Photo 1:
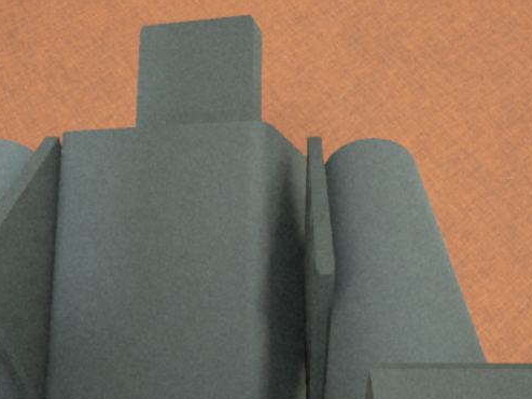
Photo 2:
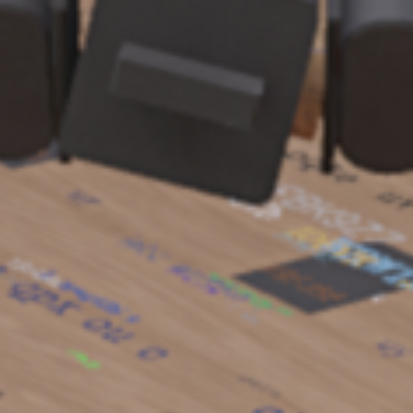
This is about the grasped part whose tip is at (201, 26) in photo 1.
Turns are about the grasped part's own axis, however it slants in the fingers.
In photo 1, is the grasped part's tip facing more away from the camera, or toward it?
away
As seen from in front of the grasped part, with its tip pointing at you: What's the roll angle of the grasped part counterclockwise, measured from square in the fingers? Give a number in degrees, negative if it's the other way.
-12.8
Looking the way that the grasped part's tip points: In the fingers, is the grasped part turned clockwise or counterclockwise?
counterclockwise
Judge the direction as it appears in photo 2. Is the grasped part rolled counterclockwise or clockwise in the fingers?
clockwise
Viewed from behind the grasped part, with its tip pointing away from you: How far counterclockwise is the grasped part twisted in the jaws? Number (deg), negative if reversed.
12.8
